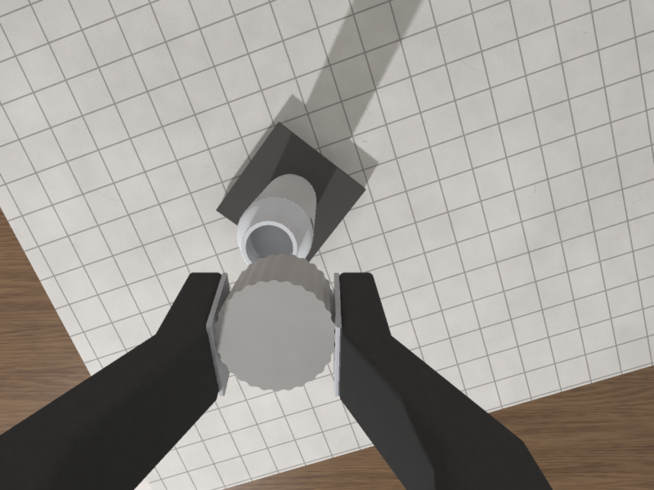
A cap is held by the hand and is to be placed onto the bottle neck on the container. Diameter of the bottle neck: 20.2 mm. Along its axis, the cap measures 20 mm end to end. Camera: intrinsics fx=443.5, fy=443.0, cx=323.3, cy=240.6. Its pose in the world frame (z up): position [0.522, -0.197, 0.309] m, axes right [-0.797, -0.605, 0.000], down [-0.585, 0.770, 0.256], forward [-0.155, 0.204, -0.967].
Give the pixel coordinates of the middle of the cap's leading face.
[283, 302]
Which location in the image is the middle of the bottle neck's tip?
[269, 248]
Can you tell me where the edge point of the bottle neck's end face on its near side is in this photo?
[277, 222]
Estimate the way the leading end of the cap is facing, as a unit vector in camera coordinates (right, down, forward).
[0.00, -0.26, 0.97]
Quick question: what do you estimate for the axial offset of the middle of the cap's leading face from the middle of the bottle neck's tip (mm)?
42.1 mm
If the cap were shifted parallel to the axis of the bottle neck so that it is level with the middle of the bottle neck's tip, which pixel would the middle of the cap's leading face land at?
[293, 255]
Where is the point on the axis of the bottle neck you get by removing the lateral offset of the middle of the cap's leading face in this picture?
[249, 292]
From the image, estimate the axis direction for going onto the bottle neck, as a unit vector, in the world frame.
[0.00, 0.00, -1.00]
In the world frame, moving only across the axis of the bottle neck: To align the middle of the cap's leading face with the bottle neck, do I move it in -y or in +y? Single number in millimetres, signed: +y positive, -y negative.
2.9
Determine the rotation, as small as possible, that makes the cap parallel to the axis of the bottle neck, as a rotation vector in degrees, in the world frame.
[0, 0, 0]
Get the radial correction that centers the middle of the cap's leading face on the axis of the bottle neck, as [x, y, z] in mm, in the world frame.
[8.4, 2.9, 0.0]
